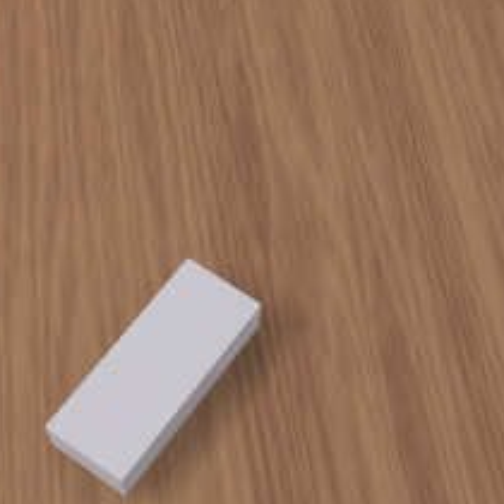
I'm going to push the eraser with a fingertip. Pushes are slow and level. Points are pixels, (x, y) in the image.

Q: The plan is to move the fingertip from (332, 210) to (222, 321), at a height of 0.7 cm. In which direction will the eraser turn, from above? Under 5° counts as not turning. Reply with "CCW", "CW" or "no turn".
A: no turn
